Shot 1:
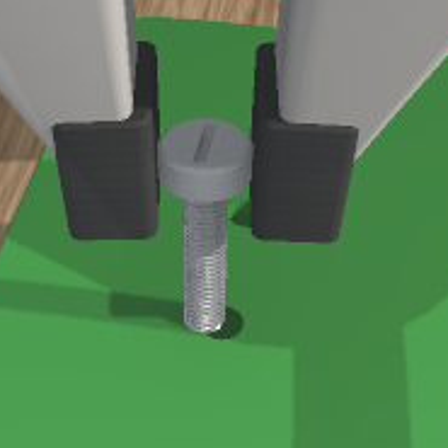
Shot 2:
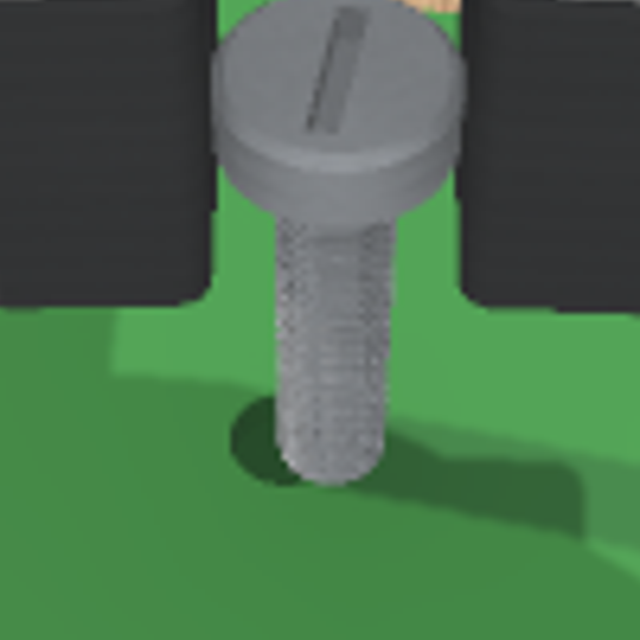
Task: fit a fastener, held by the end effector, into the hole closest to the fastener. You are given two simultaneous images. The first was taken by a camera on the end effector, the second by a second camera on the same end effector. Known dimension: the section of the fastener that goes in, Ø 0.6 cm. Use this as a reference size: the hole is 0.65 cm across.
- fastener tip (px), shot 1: [204, 319]
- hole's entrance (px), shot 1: [221, 322]
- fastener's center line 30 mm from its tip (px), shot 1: [205, 159]
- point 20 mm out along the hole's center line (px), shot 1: [223, 226]
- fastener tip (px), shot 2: [331, 443]
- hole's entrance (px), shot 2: [286, 439]
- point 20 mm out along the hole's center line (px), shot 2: [287, 218]
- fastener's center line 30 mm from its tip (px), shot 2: [337, 106]
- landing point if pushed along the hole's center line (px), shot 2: [331, 445]
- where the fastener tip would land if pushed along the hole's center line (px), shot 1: [204, 320]
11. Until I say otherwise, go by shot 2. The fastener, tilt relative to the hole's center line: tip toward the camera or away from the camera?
away
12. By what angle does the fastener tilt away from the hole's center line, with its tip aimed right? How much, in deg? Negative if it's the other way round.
0.5
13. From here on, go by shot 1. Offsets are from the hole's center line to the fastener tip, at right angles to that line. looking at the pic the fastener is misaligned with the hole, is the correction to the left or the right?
to the right
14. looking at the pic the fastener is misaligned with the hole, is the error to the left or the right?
to the left
